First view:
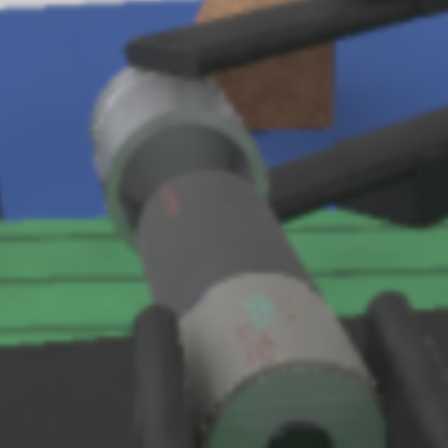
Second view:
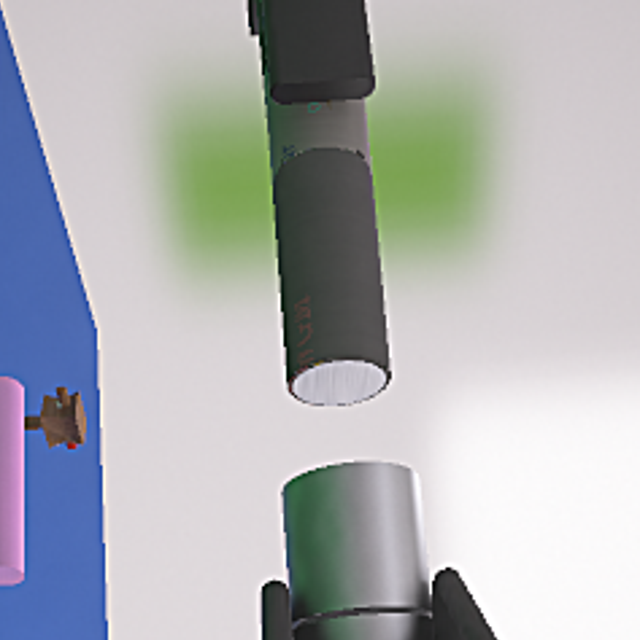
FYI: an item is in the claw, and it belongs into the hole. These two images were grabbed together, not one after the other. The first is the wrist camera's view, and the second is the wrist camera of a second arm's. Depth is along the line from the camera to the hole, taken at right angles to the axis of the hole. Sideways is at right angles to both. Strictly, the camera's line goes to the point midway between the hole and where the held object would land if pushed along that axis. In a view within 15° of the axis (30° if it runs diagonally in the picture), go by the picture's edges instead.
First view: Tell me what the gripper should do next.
It's lined up and straight, so push it straight in.
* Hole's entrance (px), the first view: x=187, y=191
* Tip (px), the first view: x=205, y=236
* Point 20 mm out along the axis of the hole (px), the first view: x=203, y=229
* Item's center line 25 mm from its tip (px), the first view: x=231, y=295
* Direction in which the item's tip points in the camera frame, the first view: [-0.10, -0.45, 0.89]
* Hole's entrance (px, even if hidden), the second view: x=350, y=487
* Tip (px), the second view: x=339, y=384
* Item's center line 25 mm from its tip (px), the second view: x=329, y=270
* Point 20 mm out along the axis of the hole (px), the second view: x=341, y=393
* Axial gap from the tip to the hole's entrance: 21.9 mm
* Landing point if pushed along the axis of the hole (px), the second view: x=348, y=488
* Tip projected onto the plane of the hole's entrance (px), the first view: x=187, y=193
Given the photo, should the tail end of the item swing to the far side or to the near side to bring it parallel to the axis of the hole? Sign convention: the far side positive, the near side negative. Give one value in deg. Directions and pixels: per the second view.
0
